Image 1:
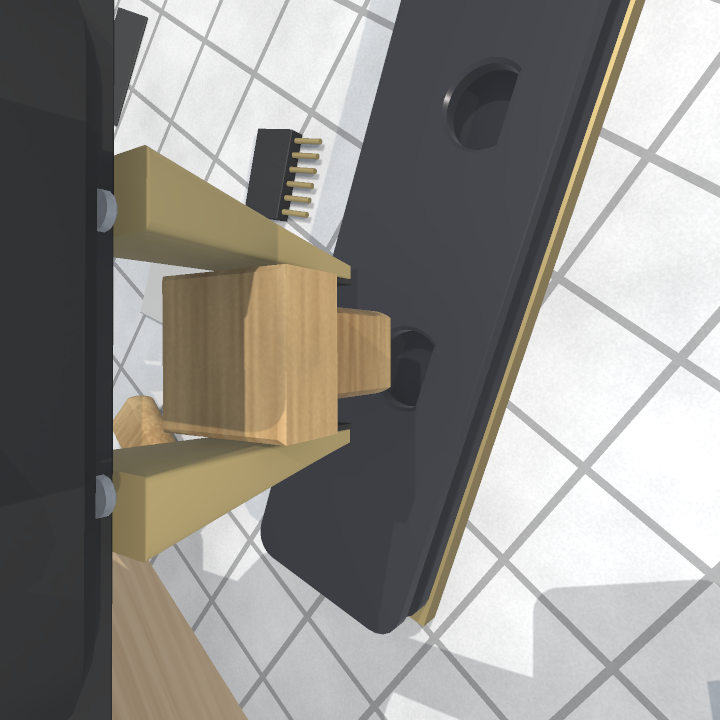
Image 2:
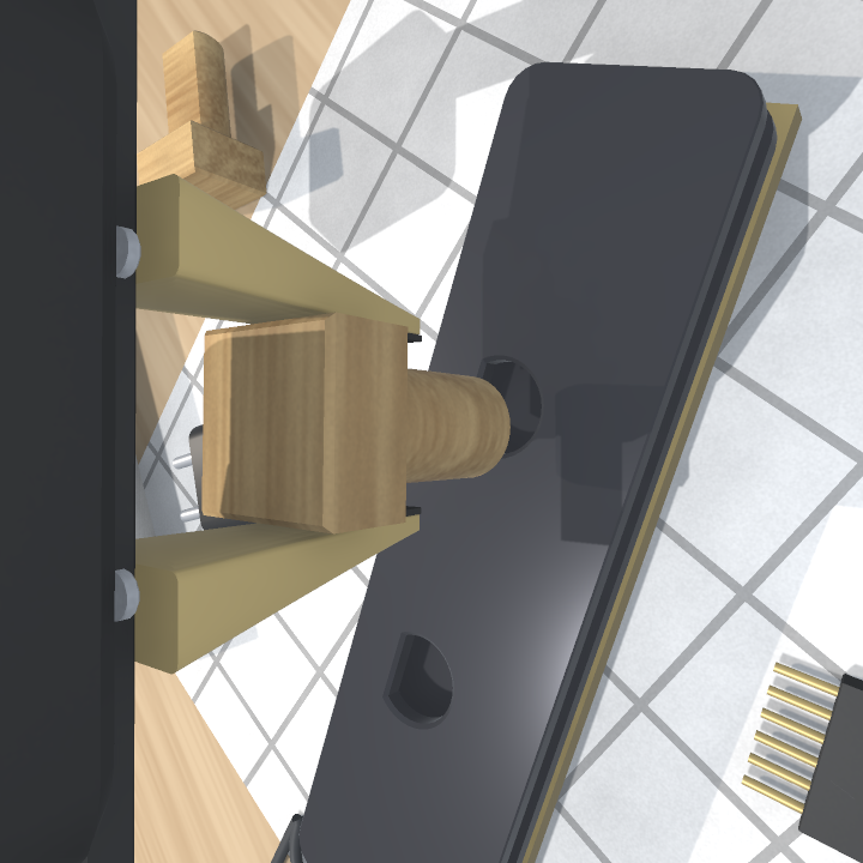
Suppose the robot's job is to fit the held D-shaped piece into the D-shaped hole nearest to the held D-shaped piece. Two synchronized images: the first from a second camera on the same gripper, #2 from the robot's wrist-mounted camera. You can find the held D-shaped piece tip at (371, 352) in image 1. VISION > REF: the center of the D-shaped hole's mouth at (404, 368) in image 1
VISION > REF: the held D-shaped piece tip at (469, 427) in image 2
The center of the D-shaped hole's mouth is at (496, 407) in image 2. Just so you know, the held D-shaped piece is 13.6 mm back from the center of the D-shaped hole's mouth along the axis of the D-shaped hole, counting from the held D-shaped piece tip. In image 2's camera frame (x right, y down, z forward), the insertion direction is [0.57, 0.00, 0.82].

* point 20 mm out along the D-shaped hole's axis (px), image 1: (362, 370)
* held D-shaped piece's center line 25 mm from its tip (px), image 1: (312, 353)
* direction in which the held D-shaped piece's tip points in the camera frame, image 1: [0.52, -0.01, 0.85]
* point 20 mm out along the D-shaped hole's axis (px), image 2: (446, 404)
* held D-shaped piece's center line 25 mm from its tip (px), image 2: (388, 425)
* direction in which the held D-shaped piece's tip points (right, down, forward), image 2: [0.61, 0.02, 0.79]
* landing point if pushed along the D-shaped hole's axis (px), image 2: (501, 426)
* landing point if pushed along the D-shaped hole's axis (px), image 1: (399, 352)

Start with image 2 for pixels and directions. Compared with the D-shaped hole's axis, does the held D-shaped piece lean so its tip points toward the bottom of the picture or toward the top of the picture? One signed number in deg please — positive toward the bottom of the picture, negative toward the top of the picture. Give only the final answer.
1

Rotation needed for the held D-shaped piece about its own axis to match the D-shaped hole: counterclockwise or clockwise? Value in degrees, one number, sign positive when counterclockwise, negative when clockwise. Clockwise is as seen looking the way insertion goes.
-19

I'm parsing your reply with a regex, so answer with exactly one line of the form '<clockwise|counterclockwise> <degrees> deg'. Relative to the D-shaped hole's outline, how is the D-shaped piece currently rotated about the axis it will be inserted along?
counterclockwise 19 deg

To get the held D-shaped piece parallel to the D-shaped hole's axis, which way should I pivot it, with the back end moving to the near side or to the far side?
near side

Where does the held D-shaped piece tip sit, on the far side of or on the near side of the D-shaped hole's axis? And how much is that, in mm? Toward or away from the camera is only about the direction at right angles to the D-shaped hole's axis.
2 mm to the near side

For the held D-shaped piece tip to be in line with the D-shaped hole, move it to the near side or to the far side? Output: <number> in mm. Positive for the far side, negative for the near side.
2

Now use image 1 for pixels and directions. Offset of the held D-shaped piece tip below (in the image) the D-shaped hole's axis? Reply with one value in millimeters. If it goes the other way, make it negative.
-4

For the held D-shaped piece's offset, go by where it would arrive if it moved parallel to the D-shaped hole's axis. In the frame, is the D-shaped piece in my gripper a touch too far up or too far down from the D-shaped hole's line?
up
